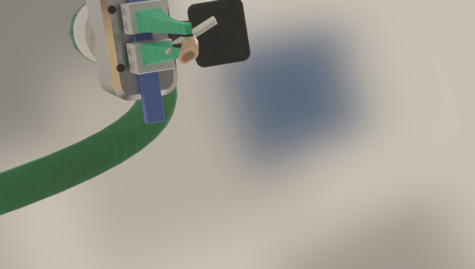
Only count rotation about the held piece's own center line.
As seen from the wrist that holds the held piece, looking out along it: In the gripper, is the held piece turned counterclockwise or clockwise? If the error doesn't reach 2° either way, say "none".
Clockwise
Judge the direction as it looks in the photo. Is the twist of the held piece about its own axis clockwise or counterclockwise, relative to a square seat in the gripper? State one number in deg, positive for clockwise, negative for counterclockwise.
-26
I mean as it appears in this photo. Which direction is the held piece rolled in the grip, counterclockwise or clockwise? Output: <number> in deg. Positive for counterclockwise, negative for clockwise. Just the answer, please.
26
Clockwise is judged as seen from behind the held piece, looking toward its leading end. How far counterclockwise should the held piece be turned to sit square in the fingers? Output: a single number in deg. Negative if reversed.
26
